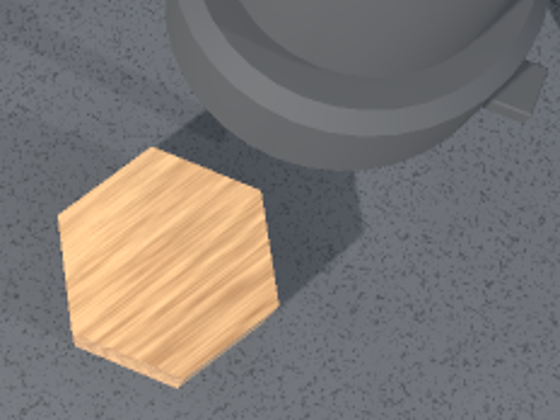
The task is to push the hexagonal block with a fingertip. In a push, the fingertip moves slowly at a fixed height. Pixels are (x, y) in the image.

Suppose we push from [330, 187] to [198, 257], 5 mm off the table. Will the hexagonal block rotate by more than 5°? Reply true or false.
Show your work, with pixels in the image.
In the image, it goes mostly left.
The center of mass is at [164, 270]. Projected to the push's height, it's at [163, 277].
The push's line passes through the center of mass.
Pushing left, through the center of mass, slides it with almost no turn.
Answer: false
